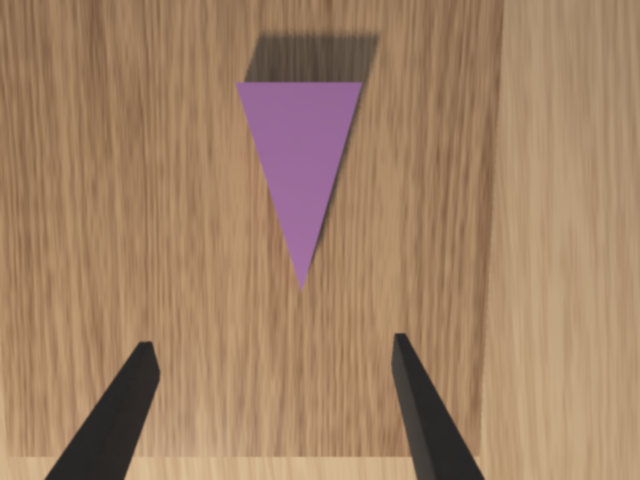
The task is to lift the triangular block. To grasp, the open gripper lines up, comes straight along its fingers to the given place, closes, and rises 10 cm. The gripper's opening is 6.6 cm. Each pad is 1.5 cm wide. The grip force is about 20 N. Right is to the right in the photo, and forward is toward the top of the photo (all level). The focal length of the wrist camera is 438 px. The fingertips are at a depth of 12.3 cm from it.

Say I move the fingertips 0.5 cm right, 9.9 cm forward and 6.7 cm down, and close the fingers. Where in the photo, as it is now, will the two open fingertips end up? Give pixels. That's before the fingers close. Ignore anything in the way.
(215, 63) and (376, 60)

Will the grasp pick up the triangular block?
No.

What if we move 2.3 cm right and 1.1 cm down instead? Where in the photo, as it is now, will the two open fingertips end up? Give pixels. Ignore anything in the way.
(243, 343) and (457, 336)

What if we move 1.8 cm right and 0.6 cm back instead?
(221, 376) and (454, 367)

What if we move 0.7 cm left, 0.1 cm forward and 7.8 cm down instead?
(200, 293) and (345, 289)
